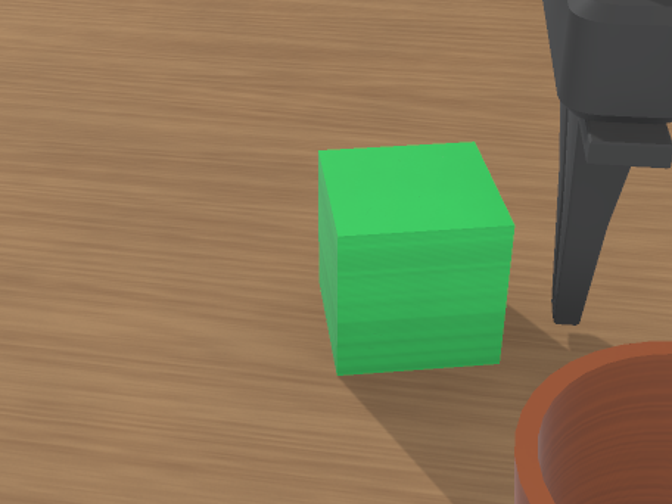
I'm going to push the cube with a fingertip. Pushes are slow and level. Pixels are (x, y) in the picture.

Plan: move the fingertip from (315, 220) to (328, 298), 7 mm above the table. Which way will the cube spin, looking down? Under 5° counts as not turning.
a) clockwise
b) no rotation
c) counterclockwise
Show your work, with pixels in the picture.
In the picture, it goes mostly down.
The center of mass is at (407, 255). Projected to the push's height, it's at (405, 301).
The push's line passes left of the center of mass.
Pushing down, left of the center of mass, turns it counterclockwise.
Answer: c
